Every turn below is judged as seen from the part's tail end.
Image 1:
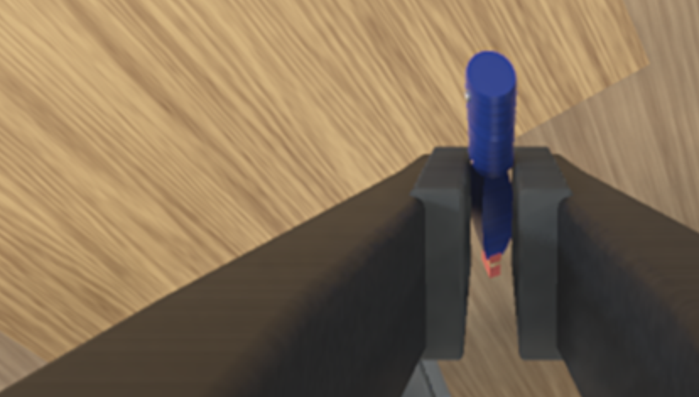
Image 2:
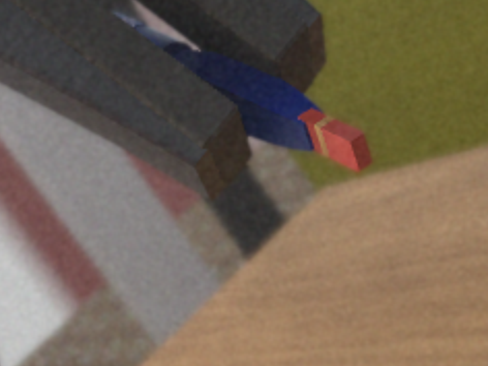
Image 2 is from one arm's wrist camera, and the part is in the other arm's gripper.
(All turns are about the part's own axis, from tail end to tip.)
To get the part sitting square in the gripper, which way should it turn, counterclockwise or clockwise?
clockwise
